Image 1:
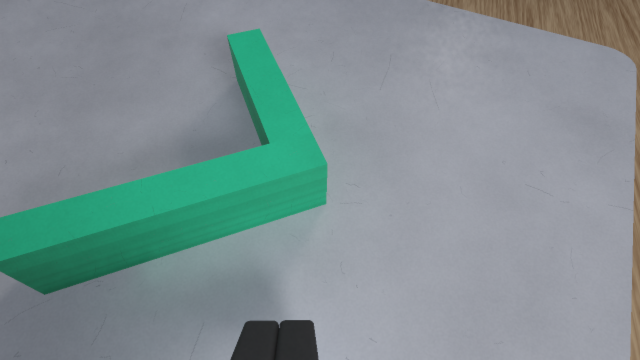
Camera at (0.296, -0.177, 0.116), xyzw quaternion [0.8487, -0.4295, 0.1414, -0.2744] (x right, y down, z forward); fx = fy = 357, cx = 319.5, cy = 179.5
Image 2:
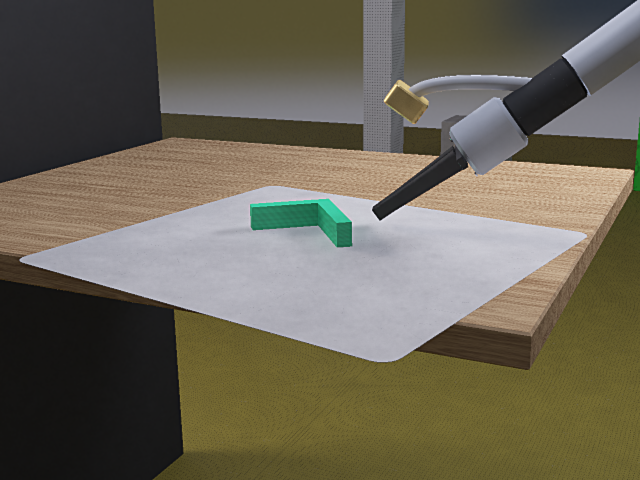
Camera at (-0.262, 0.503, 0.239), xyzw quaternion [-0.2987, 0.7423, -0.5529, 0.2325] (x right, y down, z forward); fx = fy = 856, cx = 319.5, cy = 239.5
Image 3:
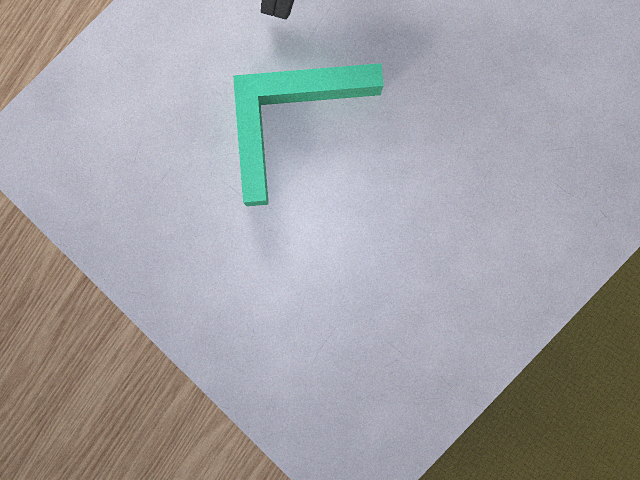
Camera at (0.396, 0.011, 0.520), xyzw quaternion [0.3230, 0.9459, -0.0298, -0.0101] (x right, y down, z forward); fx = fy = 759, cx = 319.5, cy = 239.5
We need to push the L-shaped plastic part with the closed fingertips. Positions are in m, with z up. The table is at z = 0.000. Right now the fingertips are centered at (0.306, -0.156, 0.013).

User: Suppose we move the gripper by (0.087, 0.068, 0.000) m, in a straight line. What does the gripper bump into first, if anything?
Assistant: The L-shaped plastic part
